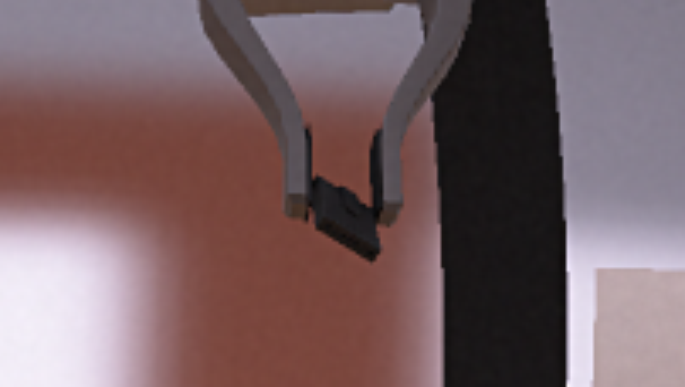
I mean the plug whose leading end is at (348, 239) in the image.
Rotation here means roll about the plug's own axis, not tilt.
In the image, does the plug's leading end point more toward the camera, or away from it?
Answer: Toward
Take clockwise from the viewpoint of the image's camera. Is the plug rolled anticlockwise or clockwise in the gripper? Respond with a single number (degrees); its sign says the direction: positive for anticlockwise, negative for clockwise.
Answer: -30
